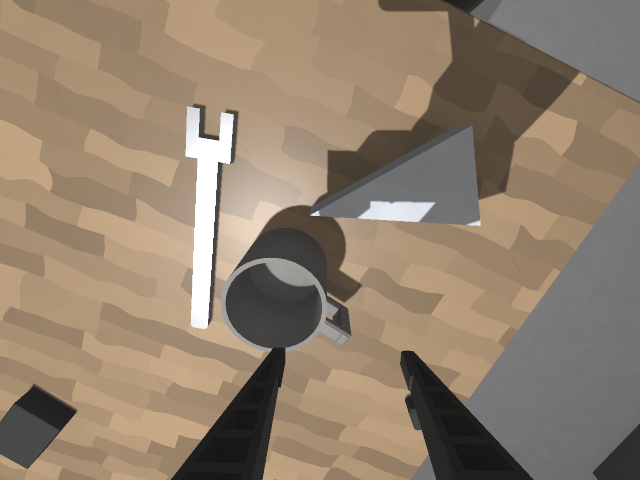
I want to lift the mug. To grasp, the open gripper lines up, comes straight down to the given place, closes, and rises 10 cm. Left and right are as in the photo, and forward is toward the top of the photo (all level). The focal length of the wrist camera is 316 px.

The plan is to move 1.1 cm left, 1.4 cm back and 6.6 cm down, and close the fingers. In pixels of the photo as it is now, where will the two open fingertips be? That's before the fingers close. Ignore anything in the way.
(282, 310) and (362, 312)

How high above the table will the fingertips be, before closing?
7.8 cm

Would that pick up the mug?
No

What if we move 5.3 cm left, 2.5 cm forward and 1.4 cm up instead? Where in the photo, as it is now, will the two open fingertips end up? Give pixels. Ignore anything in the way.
(158, 324) and (289, 327)

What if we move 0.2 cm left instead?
(281, 354) and (396, 357)

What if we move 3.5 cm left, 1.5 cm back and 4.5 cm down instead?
(240, 328) and (328, 330)

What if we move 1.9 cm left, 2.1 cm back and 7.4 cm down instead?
(273, 313) and (350, 315)
